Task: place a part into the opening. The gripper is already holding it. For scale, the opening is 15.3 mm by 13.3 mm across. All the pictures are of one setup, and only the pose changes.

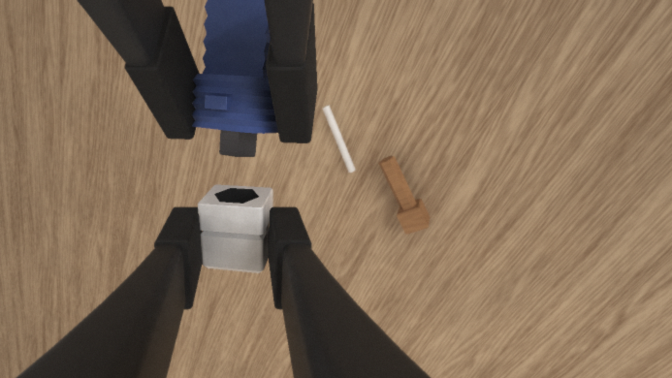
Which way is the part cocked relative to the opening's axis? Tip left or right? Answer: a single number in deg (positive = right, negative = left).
-6
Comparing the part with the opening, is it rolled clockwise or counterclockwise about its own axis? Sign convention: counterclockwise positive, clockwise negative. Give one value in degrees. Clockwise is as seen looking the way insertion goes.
-16
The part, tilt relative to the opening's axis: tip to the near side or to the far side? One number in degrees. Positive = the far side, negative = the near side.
-9

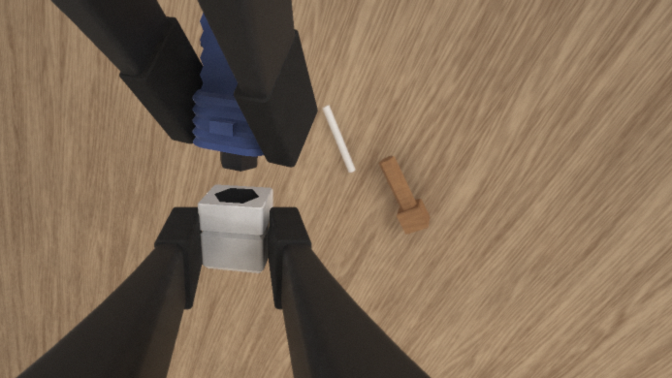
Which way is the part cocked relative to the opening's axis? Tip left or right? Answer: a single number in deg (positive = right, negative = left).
-4
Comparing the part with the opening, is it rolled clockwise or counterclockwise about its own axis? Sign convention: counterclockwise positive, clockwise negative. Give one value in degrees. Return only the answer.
-8
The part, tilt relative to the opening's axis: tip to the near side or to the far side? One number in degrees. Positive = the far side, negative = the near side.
+4

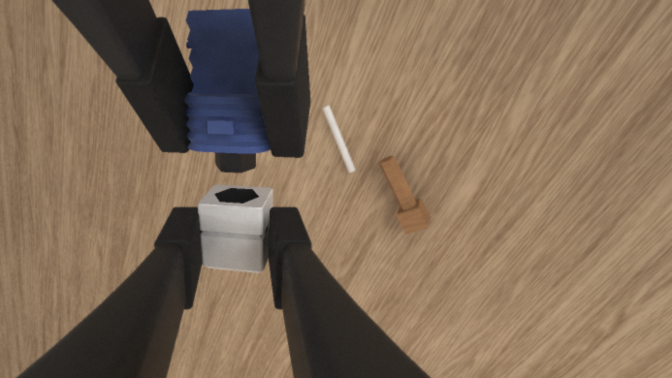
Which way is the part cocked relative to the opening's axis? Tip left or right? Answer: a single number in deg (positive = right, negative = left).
0
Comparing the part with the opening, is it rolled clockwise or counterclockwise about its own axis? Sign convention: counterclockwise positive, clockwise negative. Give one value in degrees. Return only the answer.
0
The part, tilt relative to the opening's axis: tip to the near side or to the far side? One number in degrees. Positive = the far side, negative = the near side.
0

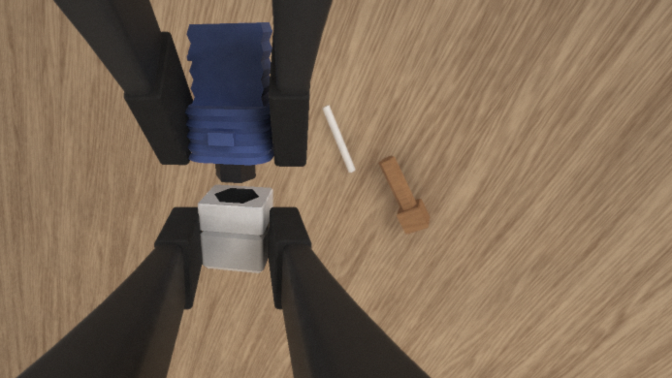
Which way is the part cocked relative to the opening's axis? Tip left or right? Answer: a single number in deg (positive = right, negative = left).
0
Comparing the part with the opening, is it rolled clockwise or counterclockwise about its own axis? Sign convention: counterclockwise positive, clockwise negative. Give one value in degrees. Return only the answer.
0
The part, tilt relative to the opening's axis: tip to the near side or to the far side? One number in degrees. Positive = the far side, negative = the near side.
0

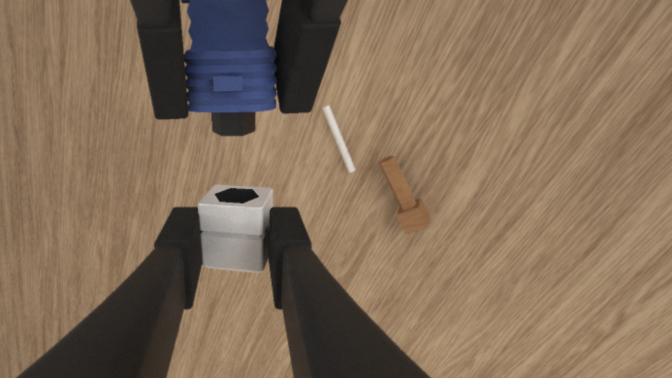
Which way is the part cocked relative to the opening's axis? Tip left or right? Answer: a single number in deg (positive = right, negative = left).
0
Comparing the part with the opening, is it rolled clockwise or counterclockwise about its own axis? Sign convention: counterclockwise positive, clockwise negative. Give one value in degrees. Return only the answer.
+11
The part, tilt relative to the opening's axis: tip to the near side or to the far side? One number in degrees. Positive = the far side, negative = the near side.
0

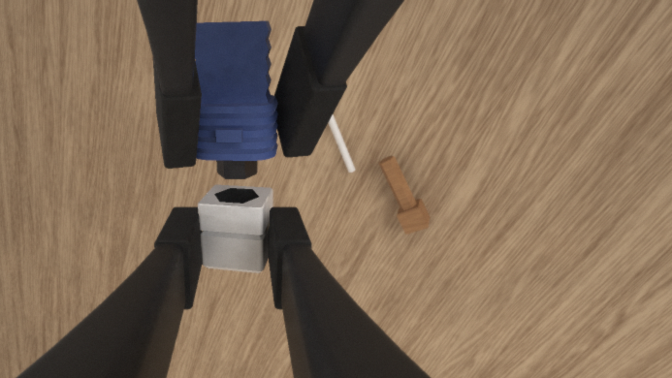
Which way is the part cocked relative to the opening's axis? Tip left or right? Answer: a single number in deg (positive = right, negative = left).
0
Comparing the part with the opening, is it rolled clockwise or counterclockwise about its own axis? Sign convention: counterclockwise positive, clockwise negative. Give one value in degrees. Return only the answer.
+7
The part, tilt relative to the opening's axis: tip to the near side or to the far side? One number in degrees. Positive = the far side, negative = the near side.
0

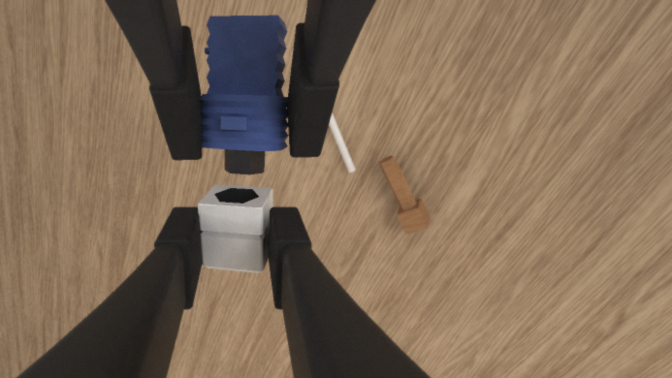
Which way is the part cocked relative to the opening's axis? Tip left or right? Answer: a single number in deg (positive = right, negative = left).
-3
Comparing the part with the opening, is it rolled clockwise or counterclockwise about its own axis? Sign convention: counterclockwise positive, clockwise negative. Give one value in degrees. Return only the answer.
0
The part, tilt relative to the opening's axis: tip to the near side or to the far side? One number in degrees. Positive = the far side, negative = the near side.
-9

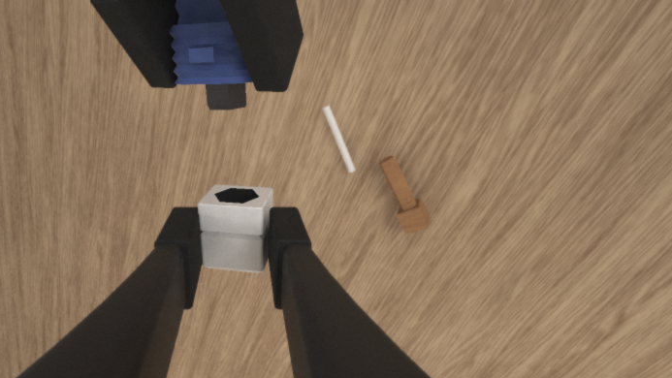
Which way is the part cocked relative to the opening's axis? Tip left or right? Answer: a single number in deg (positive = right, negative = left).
+2
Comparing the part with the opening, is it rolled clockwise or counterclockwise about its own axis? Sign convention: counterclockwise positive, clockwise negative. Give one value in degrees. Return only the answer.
-7
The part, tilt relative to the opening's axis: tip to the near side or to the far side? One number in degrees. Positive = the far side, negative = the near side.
-1
